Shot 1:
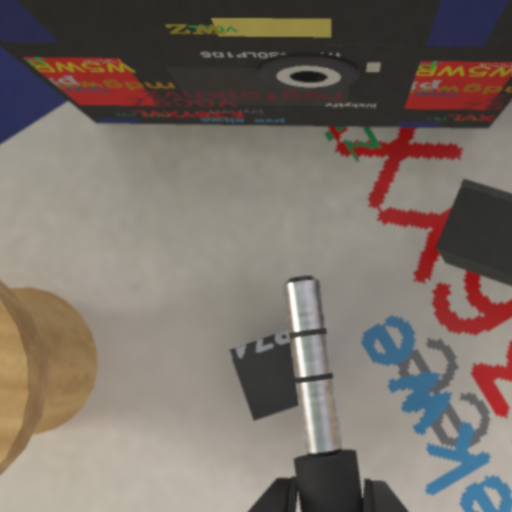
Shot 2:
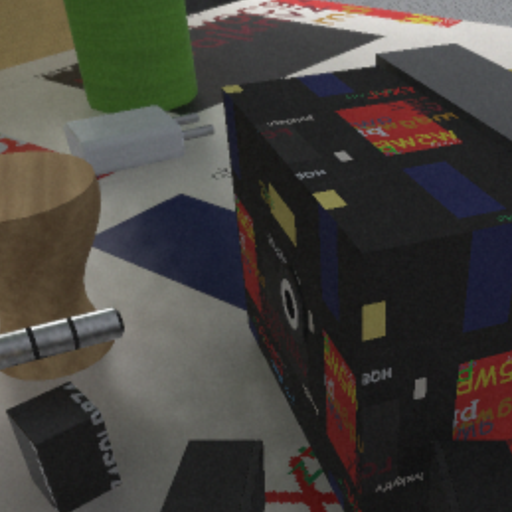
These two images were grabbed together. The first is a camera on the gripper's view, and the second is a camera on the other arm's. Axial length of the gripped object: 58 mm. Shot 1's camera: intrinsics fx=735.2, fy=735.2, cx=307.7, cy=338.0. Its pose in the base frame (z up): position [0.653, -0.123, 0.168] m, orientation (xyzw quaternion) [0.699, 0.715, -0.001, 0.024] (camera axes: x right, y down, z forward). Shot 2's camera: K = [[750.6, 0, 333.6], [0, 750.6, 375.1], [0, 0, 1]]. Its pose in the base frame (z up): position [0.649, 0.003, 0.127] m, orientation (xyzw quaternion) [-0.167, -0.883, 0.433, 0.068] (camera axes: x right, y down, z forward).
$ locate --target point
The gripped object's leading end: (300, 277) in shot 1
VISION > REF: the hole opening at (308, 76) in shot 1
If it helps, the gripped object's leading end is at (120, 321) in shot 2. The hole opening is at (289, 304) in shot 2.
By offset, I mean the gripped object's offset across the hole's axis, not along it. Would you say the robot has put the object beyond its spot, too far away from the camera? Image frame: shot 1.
No
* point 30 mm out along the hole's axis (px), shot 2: (149, 335)

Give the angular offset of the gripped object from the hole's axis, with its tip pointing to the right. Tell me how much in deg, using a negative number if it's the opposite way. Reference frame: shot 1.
-9

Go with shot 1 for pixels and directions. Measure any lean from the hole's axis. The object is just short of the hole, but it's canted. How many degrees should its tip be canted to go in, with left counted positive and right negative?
-9°
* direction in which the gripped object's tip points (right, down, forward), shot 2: [0.87, -0.28, 0.41]
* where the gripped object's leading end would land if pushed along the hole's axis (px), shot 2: (287, 285)
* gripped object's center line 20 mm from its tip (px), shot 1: (316, 395)
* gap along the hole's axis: 3.49 cm
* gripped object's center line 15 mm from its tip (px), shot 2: (43, 341)
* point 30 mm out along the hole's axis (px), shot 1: (304, 251)
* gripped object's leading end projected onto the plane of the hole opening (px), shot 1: (304, 68)

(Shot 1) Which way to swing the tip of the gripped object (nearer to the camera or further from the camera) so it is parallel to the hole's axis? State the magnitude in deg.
4° nearer

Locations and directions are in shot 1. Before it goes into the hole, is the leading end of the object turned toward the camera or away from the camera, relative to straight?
away
